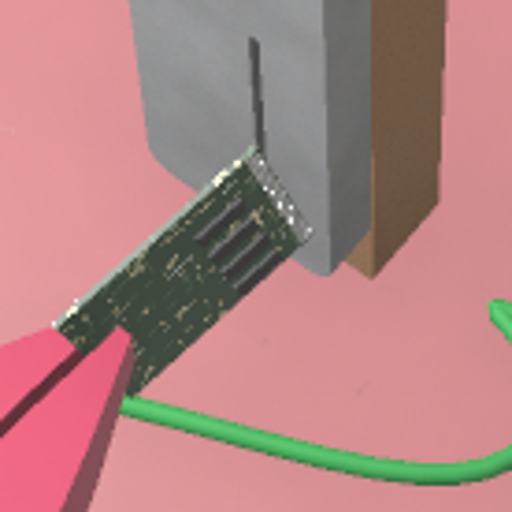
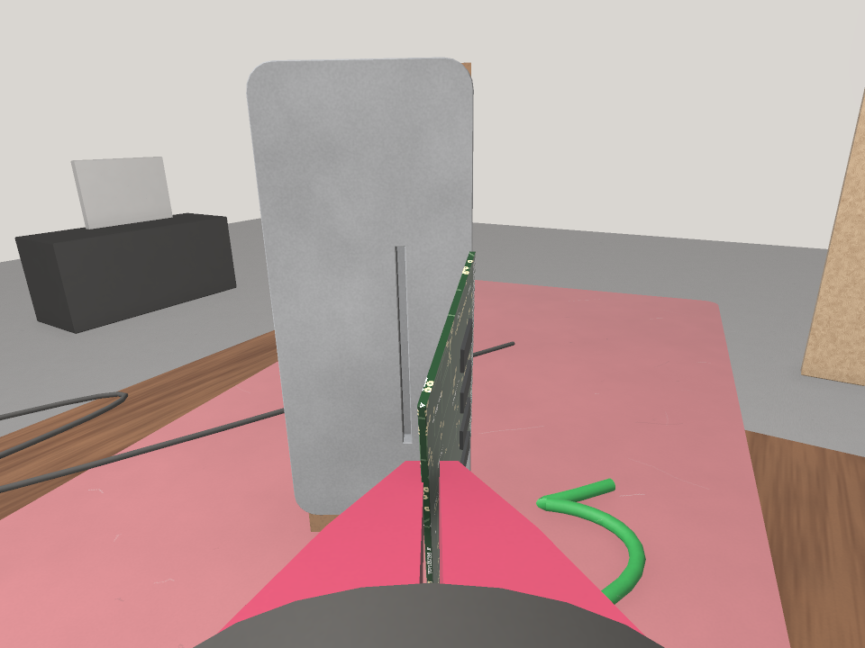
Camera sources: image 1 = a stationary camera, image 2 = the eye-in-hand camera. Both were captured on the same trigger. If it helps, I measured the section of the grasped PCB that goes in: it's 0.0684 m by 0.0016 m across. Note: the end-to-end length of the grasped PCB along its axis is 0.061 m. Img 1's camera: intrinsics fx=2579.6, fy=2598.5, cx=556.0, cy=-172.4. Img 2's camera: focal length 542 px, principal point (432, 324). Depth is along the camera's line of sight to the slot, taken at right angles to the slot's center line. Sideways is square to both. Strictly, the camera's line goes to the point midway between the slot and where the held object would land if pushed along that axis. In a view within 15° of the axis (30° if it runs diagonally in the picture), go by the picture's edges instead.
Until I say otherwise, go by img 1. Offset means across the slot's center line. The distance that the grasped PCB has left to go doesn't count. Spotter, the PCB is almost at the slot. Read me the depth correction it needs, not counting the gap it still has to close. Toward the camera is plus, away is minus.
-12.4 mm
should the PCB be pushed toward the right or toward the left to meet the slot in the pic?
toward the left
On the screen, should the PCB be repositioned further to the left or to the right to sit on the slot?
It should be repositioned further to the left.
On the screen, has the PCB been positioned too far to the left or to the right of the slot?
It has been positioned too far to the right.
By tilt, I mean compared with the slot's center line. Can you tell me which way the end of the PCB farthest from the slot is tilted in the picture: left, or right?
Left
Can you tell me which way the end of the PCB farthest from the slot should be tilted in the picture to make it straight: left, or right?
Right
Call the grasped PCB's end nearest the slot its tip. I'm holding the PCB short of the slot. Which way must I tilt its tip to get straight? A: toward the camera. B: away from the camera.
B
